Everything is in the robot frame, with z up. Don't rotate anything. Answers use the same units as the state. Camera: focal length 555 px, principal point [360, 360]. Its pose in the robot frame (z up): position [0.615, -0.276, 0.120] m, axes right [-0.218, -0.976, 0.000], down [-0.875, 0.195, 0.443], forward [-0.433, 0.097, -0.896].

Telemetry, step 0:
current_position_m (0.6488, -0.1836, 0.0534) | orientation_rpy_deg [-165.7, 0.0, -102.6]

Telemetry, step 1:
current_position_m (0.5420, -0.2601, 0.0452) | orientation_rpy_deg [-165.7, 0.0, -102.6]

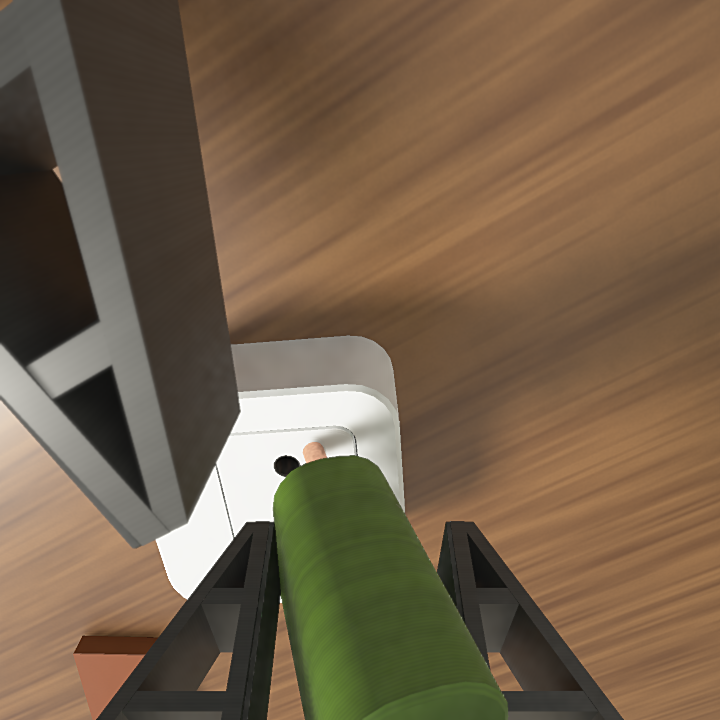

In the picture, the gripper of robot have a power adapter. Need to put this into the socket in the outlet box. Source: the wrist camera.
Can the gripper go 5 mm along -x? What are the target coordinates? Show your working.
Now at (0.5420, -0.2601, 0.0452)
Move by (-0.0050, 0.0000, 0.0000)
x: 0.5420 - 0.0050 = 0.5370
y: -0.2601 + 0.0000 = -0.2601
z: 0.0452 + 0.0000 = 0.0452
Answer: (0.5370, -0.2601, 0.0452)

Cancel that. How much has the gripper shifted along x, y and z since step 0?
(-0.1068, -0.0765, -0.0082)
